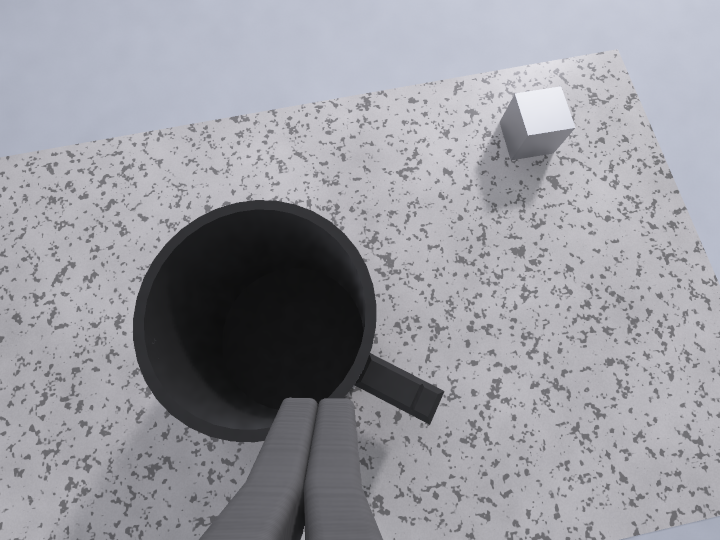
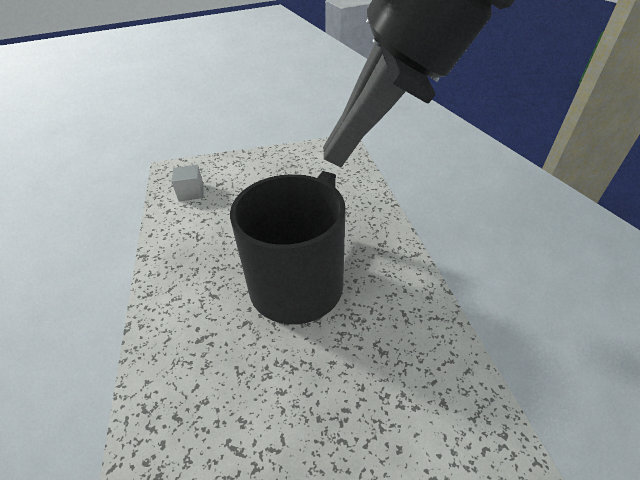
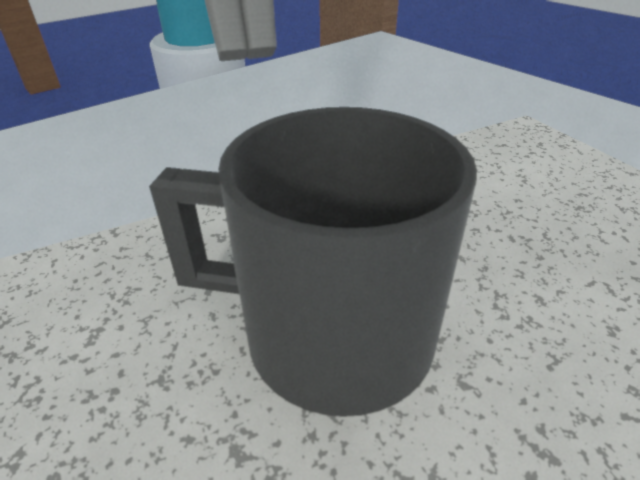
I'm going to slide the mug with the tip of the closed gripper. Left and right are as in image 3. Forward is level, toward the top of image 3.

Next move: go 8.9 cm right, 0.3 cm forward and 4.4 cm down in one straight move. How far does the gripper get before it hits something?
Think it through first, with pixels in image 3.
Path of the gripper's tip: (247, 54) to (495, 168)
Height above the table: 10.5 cm to 6.1 cm
After 4.7 cm, a finger hits the mug at (380, 114).
Answer: About 4.7 cm
